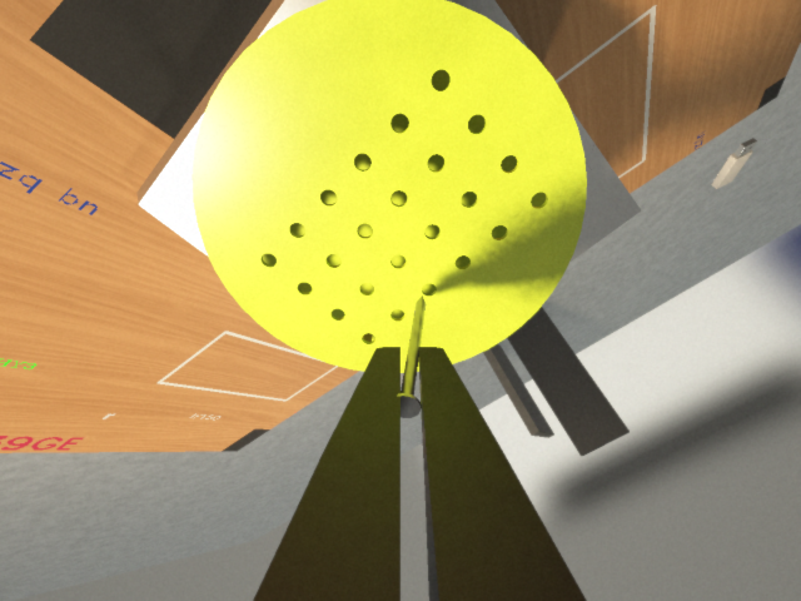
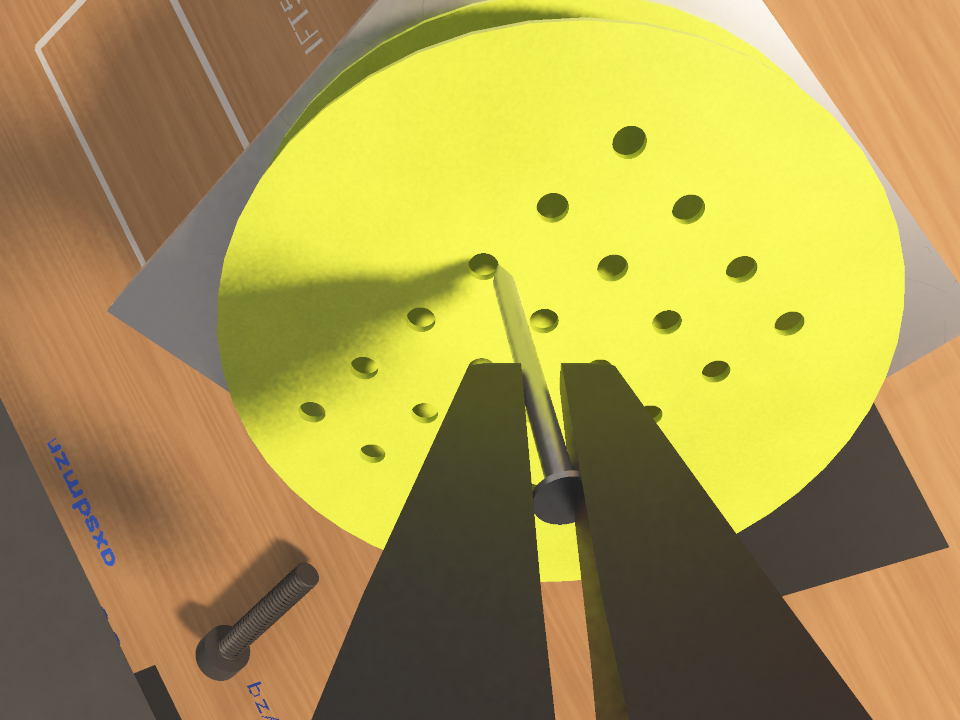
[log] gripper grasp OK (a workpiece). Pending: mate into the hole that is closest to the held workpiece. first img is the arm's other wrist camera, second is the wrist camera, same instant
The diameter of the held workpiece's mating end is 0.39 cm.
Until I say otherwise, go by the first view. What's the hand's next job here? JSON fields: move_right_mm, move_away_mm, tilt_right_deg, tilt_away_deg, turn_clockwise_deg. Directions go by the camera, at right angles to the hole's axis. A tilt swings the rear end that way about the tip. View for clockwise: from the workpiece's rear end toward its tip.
{"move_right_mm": 3.0, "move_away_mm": -1.2, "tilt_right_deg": 7, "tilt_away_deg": 1, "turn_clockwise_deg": 0}

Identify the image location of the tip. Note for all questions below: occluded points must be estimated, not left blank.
(422, 296)

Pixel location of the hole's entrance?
(429, 289)

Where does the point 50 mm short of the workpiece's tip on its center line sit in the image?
(408, 385)

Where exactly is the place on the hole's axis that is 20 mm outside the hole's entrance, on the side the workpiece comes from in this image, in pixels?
(432, 318)

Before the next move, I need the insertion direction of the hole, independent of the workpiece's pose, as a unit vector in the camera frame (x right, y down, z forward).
[0.00, -0.53, 0.85]

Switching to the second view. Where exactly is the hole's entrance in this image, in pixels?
(483, 266)

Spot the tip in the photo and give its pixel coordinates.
(498, 265)

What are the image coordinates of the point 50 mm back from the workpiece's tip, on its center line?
(552, 452)

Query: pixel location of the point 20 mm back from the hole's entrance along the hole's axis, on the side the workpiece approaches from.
(483, 326)

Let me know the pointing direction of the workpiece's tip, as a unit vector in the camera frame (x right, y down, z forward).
[-0.12, -0.59, 0.80]

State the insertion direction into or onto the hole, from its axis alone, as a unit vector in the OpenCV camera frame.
[0.00, -0.59, 0.80]

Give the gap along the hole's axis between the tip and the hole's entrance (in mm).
2.3 mm

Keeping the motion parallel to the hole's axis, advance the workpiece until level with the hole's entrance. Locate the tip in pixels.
(498, 259)

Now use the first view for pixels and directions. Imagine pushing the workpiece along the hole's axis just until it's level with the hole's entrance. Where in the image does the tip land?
(421, 293)

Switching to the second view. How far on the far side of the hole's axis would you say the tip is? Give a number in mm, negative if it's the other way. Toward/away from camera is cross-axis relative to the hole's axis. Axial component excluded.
-1.4

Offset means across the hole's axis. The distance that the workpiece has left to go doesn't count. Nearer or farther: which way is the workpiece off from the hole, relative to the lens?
Nearer
